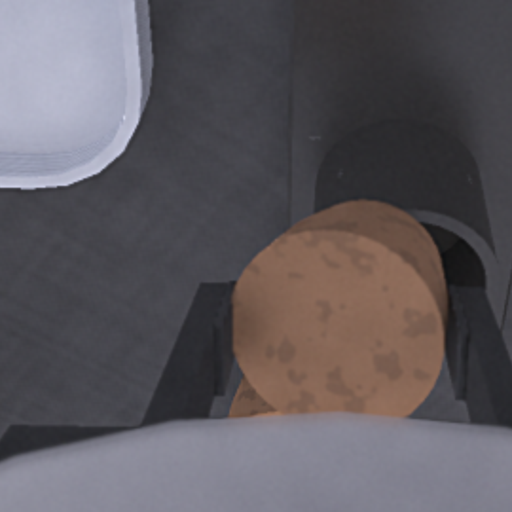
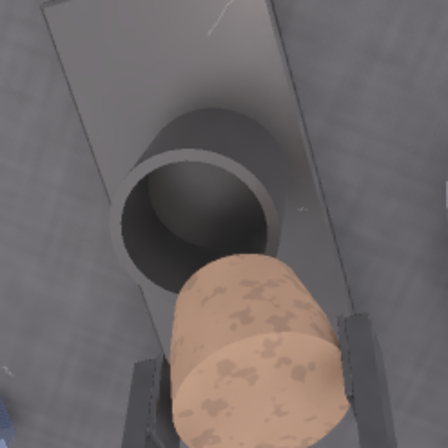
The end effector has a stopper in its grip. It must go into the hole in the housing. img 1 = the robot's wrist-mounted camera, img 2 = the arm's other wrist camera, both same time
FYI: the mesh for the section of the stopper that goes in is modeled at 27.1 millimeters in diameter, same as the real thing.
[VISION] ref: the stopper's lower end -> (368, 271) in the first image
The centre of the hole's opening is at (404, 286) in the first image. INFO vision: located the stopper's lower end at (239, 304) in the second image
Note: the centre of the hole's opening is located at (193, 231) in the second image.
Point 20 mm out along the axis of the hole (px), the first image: (409, 374)
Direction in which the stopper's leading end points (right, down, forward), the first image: [0.22, -0.25, 0.94]
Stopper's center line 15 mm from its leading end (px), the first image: (346, 312)
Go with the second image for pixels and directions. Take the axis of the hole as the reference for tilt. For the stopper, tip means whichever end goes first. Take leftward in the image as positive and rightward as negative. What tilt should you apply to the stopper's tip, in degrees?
-20°
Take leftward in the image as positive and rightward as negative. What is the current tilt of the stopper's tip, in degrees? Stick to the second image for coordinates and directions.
20°
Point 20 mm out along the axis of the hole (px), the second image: (172, 281)
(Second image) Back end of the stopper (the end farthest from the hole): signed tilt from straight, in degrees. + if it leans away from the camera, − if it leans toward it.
8°
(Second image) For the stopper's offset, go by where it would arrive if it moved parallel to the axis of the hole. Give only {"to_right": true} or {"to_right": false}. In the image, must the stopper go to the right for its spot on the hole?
{"to_right": false}
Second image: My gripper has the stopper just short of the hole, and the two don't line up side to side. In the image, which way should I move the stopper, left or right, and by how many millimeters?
Left, 12 mm
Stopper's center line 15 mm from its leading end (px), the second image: (256, 367)
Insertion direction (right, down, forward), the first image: [0.01, -0.55, 0.84]
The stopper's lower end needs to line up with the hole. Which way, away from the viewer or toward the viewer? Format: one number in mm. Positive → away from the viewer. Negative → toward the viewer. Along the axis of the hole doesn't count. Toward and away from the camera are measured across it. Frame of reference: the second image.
-6
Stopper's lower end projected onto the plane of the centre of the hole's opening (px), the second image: (245, 278)
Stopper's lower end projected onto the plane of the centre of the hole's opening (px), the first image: (367, 230)
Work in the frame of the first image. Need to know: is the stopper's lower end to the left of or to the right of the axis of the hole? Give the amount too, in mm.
6 mm left
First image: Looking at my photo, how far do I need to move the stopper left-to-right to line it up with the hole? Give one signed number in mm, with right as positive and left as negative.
+6 mm
